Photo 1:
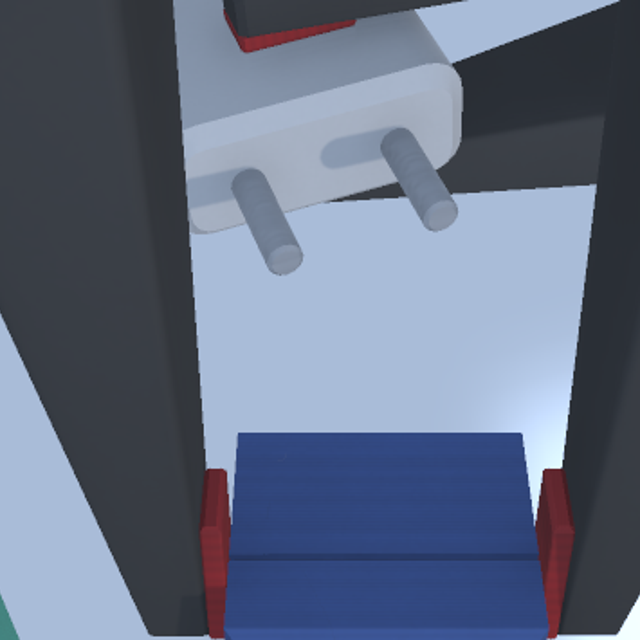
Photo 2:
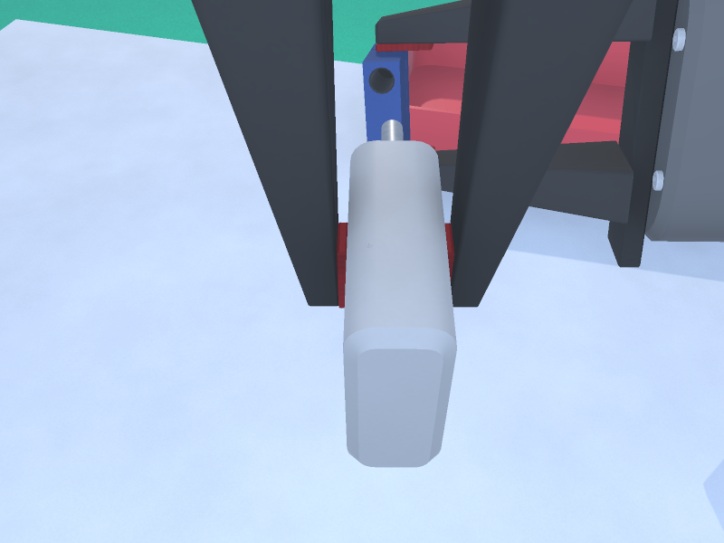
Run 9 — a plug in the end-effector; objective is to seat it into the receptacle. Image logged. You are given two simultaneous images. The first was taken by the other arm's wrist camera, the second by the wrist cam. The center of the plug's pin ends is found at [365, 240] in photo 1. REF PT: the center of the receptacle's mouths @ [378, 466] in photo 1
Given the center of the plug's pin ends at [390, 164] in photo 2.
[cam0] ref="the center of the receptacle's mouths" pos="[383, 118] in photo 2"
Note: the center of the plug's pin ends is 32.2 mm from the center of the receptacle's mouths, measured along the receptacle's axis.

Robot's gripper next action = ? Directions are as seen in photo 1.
Swing the plug's tail end 19° right and 7° away from the camera, pivoting on its tip. Twist it 5° counterclockwise, as seen from its tail end. Shift the plug 1 mm right and 5 mm away from the camera. Then slide it straight in.
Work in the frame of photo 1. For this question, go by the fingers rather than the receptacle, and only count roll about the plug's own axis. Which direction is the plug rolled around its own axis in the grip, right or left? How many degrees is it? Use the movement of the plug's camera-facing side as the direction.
0°
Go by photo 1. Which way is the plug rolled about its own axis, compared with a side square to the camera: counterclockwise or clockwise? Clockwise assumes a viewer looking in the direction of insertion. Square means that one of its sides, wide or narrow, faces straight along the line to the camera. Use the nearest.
Counterclockwise
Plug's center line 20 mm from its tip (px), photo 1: [310, 138]
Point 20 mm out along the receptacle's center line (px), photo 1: [374, 342]
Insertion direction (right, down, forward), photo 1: [0.00, 0.73, -0.68]
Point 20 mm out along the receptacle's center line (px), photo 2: [373, 142]
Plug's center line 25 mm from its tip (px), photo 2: [392, 246]
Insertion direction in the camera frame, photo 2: [0.14, -0.48, 0.87]
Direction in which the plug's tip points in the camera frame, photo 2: [0.01, -0.73, 0.68]
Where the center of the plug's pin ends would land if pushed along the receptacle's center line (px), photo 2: [403, 121]
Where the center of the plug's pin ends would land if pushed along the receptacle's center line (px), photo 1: [370, 428]
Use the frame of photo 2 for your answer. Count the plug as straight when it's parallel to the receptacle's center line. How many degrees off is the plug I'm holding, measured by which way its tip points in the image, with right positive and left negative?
-12°
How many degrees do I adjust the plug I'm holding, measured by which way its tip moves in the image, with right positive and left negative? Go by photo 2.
12°
